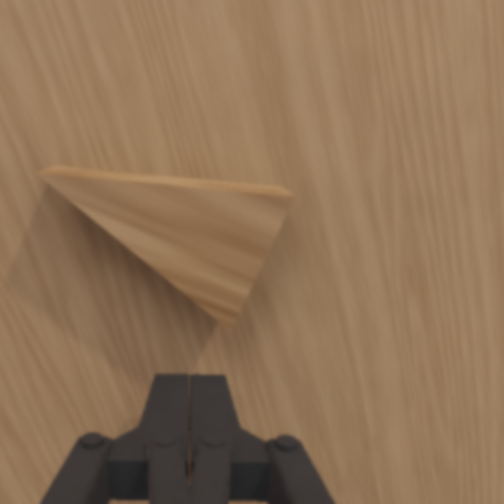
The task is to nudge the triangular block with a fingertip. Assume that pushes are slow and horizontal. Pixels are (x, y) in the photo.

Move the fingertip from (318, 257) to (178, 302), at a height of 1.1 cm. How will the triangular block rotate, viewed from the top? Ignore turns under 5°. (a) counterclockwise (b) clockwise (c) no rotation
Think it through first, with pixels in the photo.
In the photo, it goes mostly left.
The center of mass is at (189, 229).
The push's line passes below the center of mass.
Pushing left, below the center of mass, turns it clockwise.
Answer: b
